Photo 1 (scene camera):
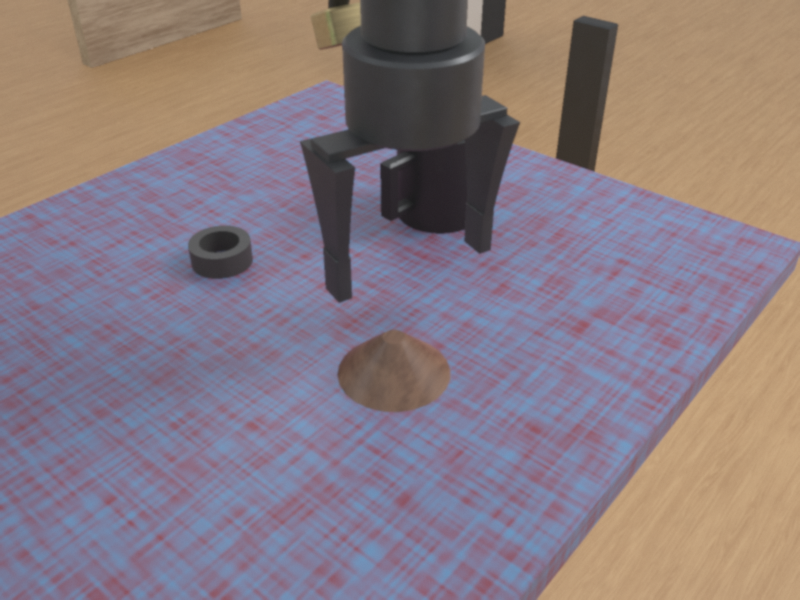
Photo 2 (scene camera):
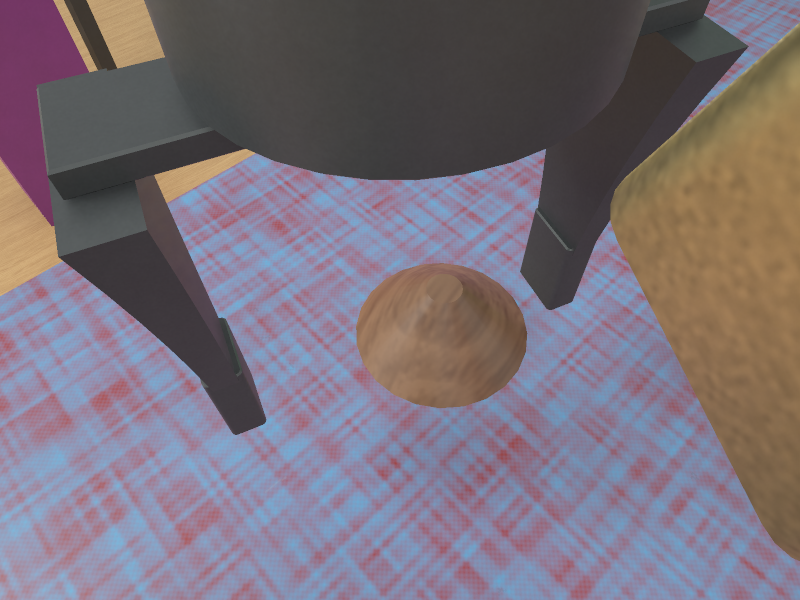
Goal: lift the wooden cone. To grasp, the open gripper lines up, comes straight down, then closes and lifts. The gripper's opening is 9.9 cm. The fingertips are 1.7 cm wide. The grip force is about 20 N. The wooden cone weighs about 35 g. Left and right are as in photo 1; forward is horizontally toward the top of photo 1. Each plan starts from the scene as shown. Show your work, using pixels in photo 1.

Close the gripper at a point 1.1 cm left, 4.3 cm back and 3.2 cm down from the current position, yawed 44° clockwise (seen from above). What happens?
Open fingertips: (322, 334) and (469, 356)
Their height above the table: 2.4 cm
Way in: clear.
The fingers overlap it by 0.7 cm from their tips.
They meet a corner or a slope.
That's too steep for friction to hold.
Answer: It slips out of the fingers as they lift.

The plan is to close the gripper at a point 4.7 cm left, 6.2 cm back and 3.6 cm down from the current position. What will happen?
Open fingertips: (267, 396) and (404, 343)
Their height above the table: 2.1 cm
Way in: a finger hits the wooden cone at (406, 334).
Answer: A finger hits the wooden cone on the way in.

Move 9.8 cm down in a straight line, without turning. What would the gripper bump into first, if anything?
Path of the gripper's tip: (410, 268) to (409, 376)
Height above the table: 5.6 cm to -4.2 cm
After 4.8 cm, a finger hits the wooden cone at (354, 353).
Answer: The wooden cone
